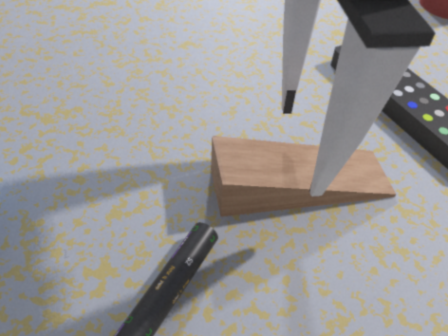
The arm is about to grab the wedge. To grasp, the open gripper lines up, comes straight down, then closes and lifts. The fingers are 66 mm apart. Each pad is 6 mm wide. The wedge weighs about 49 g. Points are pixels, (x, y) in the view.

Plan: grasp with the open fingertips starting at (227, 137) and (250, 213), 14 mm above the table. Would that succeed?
Yes
